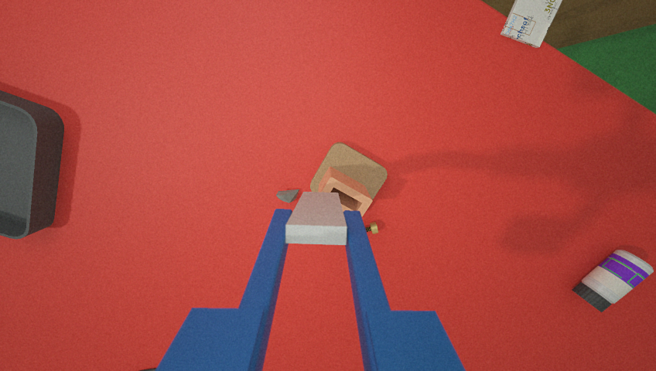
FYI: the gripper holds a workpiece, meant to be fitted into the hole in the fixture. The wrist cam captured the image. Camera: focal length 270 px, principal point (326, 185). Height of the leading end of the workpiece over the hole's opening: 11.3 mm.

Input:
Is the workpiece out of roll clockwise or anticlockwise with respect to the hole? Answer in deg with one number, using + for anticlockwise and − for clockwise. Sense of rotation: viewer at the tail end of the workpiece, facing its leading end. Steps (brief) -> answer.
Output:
Across its leading end, its midline runs from (303, 196) to (337, 198)
Matched to the hole, that would run from (305, 189) to (335, 205)
So it's rolled about 28° anticlockwise
Answer: 28
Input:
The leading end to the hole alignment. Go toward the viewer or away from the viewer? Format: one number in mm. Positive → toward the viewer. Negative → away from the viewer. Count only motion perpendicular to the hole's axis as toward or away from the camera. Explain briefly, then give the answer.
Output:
Leading end at (320, 197), hole at (345, 199)
Gap along the axis ≈ 11.3 mm
Pushed straight in, it lands at (320, 192)
Its miss has a component of 9.3 px toward the viewer
Scale that way ≈ 1.25 px/mm
Offset = 9.3 / 1.25 = 7.4 mm
Answer: -7.4
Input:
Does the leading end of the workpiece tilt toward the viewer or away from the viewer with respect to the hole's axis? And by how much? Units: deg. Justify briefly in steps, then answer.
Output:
If it were straight, the workpiece would be seen about 19° from end-on
It's seen about 11° from end-on
Its tail end leans 19 - 11 = 8° toward the viewer, so its leading end points away from the viewer
Answer: 8 degrees away
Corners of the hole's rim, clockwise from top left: (333, 187), (362, 203), (356, 212), (327, 196)
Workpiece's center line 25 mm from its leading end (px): (319, 204)
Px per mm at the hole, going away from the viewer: 1.2
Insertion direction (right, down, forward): [0.00, -0.28, 0.96]
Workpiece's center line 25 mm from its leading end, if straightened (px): (320, 210)
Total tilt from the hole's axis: 8 degrees
